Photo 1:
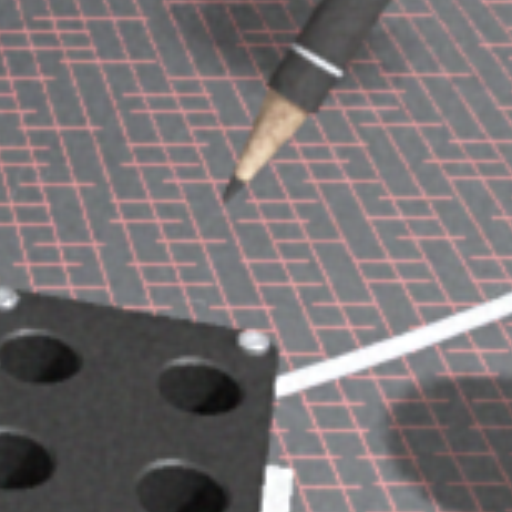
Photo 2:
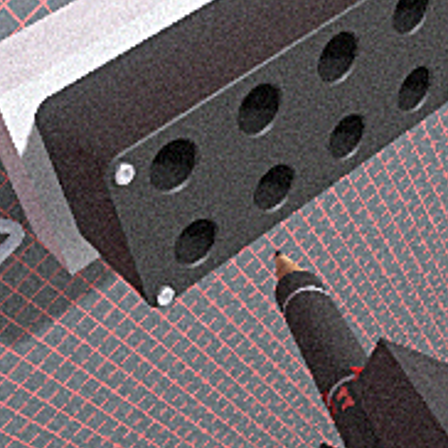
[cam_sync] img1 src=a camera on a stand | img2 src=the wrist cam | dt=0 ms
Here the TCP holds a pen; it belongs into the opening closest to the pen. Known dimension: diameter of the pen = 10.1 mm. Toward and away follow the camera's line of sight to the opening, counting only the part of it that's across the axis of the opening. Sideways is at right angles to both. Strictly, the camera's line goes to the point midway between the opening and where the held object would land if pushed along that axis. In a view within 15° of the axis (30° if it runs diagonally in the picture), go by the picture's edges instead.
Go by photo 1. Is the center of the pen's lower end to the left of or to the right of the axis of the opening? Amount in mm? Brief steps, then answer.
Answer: Leading end at (223, 202), opening at (199, 385)
Gap along the axis ≈ 41.1 mm
Pushed straight in, it lands at (191, 381)
Its miss has a component of 8.8 px to the left
Scale that way ≈ 5.34 px/mm
Offset = 8.8 / 5.34 = 1.6 mm
So: Left, 1.6 mm
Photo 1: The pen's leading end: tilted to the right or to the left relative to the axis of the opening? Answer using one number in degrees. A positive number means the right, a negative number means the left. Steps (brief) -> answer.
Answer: Leading end at (223, 202)
30 mm back along its center line: (317, 59)
If it were straight, that would be at (249, 56)
The difference has a component of 67.8 px to the right
At about 5.92 px/mm, that's 67.8 / 5.92 = 11.5 mm
Its tail end leans asin(11.5 / 30) = 23° that way, so its leading end points to the left
So: -23
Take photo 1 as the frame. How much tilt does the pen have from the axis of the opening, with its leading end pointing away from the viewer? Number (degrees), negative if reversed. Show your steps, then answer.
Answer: If it were straight, the pen would be seen about 58° from end-on
It's seen about 84° from end-on
Its tail end leans 84 - 58 = 26° away from the viewer, so its leading end points toward the viewer
So: -26
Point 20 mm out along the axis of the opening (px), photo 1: (214, 301)
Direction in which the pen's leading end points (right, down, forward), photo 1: [-0.50, 0.84, 0.23]
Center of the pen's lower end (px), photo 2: (276, 251)
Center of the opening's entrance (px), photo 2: (174, 166)
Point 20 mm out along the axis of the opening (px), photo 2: (221, 201)
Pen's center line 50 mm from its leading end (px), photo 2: (339, 366)
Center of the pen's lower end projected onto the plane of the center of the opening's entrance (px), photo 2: (173, 172)
